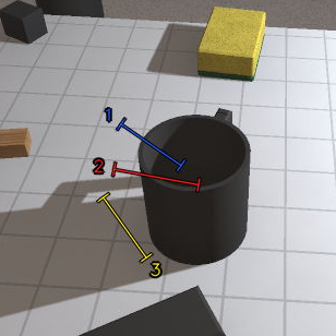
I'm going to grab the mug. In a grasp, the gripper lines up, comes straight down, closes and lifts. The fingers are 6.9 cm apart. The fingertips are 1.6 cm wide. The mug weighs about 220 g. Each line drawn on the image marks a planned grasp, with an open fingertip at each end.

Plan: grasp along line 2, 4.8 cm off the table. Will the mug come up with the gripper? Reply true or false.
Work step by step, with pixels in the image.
Open fingertips: [114, 169] and [198, 184]
Way in: clear.
The fingers overlap it by 3.7 cm from their tips.
Width at the pads: 0.3 cm
Once gripped, the pads press on it head-on.
Weight: about 220 g
Center of mass: [199, 190], 3.9 cm horizontally from the middle of where it's gripped
The pads can hold that.
Answer: true
